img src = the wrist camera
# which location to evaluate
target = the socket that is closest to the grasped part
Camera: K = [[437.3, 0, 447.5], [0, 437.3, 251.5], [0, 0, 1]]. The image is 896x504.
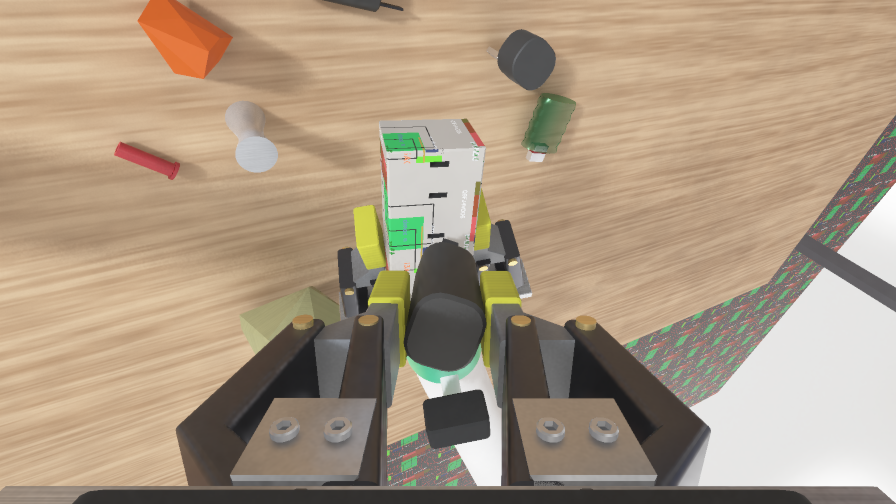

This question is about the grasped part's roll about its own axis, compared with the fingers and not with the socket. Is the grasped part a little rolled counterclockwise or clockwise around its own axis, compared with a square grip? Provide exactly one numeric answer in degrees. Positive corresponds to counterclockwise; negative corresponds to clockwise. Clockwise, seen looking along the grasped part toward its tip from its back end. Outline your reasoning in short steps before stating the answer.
Across its tip, its midline runs from [437, 253] to [452, 258]
Square in the fingers, that would run from [437, 256] to [452, 256]
So it's rolled about 19° clockwise
=> -19
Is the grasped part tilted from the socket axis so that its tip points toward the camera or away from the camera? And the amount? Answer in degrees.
away, 22 deg
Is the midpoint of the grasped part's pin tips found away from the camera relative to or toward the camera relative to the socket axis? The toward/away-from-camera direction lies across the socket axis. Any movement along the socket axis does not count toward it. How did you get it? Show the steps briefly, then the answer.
Tip at [445, 256], socket at [435, 248]
Gap along the axis ≈ 4.6 mm
Pushed straight in, it lands at [442, 249]
Its miss has a component of 3.0 px away from the camera
Scale that way ≈ 1.89 px/mm
Offset = 3.0 / 1.89 = 1.6 mm
=> away
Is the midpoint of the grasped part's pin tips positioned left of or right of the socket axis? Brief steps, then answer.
Tip at [445, 256], socket at [435, 248]
Gap along the axis ≈ 4.6 mm
Pushed straight in, it lands at [442, 249]
Its miss has a component of 6.8 px right
Scale that way ≈ 2.44 px/mm
Offset = 6.8 / 2.44 = 2.8 mm
=> right
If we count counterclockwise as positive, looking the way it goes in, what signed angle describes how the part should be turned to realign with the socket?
18°
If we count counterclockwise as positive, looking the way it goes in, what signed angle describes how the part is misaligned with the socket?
-18°
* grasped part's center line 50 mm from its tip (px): [444, 311]
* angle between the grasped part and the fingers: 0 deg
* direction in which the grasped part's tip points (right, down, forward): [-0.01, -0.32, 0.95]
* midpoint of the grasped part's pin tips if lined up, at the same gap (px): [437, 255]
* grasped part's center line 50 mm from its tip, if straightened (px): [478, 353]
